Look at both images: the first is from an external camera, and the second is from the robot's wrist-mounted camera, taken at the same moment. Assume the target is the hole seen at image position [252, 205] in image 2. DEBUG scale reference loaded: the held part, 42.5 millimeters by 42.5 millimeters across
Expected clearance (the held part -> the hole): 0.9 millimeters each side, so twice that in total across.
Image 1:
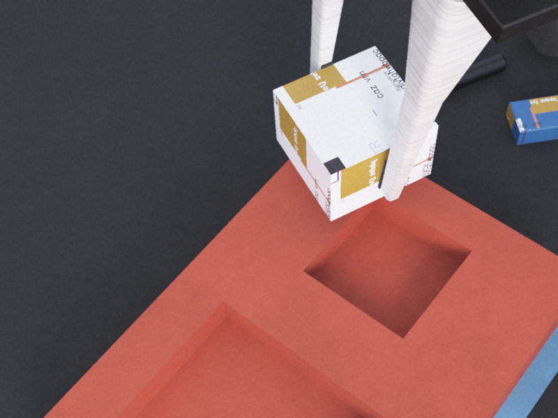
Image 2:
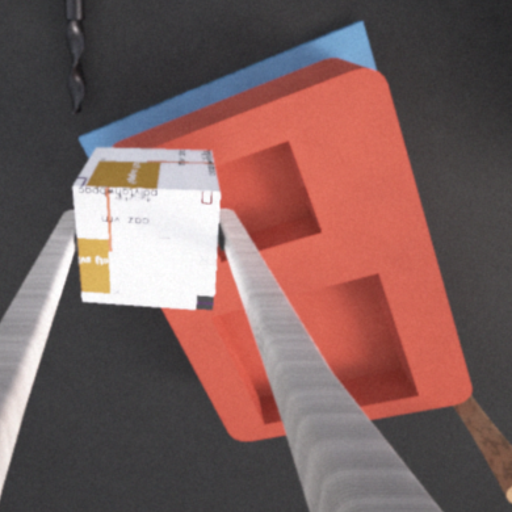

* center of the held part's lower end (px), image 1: [352, 156]
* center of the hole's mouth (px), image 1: [387, 261]
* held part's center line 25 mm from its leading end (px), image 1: [353, 115]
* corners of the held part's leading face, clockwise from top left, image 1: [276, 139], [371, 97], [430, 174], [330, 221]
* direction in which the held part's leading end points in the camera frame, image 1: [0.04, 0.54, 0.84]
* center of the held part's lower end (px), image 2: [153, 199]
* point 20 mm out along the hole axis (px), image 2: [263, 236]
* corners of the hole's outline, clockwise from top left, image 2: [182, 178], [288, 140], [322, 232], [221, 262]
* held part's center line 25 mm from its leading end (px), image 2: [147, 241]
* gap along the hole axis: 12 mm
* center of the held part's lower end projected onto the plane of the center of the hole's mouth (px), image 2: [155, 185]
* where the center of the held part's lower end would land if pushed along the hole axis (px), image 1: [351, 173]

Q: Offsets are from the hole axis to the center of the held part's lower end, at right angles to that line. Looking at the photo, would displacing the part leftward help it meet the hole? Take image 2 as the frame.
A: No

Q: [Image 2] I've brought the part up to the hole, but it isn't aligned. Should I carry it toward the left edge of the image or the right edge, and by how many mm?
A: The right edge, 39 mm

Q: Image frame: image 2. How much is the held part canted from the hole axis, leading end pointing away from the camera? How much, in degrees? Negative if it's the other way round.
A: 0

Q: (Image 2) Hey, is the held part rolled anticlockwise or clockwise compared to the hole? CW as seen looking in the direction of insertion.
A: clockwise

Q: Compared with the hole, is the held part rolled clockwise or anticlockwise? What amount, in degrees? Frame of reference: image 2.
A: clockwise, 24°

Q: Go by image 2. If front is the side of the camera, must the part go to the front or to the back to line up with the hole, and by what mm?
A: To the back, 13 mm.

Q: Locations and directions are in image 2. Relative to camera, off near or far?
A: Near

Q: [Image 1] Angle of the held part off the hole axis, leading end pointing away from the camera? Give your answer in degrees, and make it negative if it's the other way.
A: 0
